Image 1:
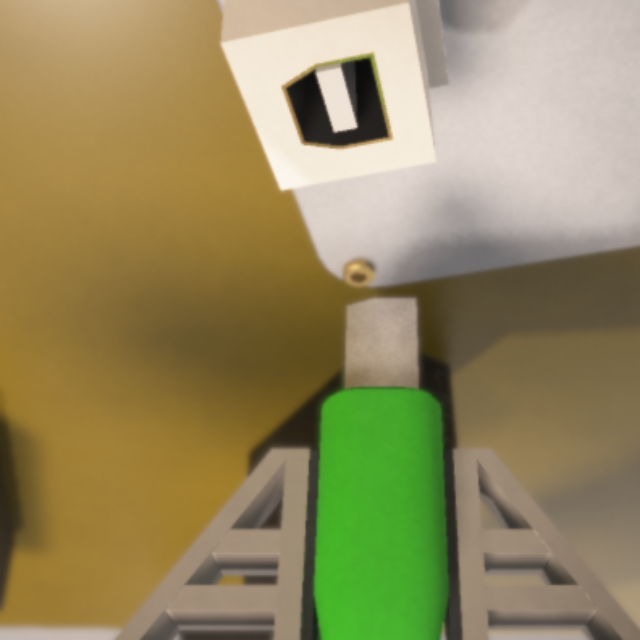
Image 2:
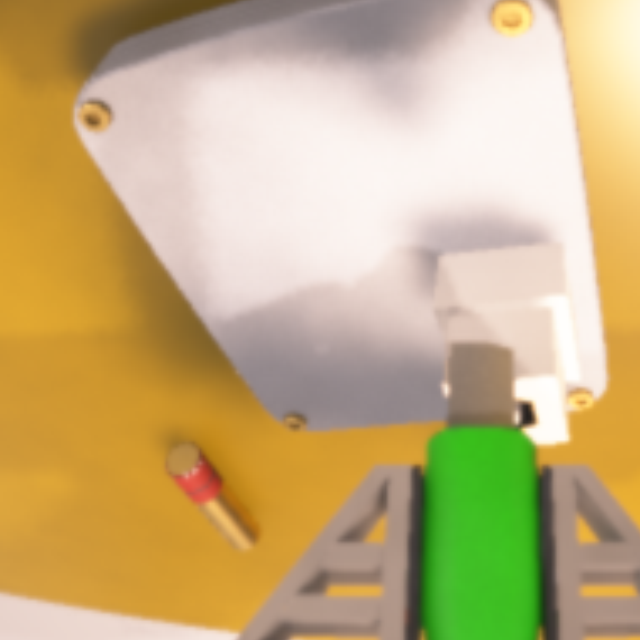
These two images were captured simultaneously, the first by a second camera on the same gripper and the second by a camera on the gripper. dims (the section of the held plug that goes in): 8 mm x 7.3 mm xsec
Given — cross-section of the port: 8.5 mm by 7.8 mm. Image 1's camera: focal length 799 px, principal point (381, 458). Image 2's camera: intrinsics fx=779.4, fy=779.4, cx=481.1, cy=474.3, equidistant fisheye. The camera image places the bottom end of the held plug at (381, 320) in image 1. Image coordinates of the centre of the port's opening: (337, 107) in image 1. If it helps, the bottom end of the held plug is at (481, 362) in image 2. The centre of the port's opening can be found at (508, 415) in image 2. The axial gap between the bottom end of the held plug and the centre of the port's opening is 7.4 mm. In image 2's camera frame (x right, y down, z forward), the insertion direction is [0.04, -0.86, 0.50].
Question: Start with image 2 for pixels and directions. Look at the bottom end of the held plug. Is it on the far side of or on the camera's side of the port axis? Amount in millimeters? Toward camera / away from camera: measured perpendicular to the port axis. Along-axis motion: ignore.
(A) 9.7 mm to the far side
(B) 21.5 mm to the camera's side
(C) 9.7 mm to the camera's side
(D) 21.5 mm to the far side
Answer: B
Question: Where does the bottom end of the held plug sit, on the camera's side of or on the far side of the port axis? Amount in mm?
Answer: camera's side, 21.5 mm
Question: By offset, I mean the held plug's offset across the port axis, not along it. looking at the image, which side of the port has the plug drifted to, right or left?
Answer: left
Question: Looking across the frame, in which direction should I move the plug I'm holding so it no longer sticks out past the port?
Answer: To the right.
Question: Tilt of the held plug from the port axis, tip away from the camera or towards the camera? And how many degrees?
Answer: towards, 1°
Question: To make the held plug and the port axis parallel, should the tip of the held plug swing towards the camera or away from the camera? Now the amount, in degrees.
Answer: away, 1°
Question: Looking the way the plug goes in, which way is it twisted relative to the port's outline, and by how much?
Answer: Clockwise, 11°
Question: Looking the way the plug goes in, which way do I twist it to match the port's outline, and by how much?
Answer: Counterclockwise, 11°
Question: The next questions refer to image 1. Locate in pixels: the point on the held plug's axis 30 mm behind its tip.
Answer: (381, 582)
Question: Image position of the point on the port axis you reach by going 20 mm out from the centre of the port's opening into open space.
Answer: (341, 283)
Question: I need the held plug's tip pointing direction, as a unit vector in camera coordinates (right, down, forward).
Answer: [0.00, -0.88, 0.48]
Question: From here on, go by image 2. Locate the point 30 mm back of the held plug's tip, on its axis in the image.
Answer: (481, 607)
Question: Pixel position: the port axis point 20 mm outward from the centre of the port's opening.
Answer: (505, 539)
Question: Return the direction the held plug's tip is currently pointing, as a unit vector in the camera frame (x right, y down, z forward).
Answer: [0.00, -0.88, 0.48]
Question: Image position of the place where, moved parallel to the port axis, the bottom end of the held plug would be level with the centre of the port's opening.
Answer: (484, 315)
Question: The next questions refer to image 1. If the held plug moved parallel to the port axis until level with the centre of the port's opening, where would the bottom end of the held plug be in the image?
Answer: (378, 267)
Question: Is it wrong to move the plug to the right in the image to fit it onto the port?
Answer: Yes
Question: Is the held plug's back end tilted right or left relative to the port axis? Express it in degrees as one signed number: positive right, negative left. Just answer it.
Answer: -2
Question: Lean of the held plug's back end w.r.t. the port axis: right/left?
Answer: left
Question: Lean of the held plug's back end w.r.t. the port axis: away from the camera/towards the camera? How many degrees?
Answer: towards, 1°
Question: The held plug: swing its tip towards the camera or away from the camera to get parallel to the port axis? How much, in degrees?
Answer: towards, 1°
